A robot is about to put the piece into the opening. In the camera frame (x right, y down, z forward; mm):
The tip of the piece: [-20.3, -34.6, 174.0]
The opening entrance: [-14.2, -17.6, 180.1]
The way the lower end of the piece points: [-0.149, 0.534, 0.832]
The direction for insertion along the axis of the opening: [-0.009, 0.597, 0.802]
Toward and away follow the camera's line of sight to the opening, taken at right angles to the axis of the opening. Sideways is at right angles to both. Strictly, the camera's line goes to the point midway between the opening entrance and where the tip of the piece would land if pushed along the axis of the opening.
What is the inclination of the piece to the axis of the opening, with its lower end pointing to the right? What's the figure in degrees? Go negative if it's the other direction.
-7

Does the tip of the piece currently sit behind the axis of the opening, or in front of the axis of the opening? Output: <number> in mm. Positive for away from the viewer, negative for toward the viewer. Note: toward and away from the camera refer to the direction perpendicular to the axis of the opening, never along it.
11

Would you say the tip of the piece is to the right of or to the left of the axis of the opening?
left

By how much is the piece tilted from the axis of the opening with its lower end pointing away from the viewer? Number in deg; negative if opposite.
5
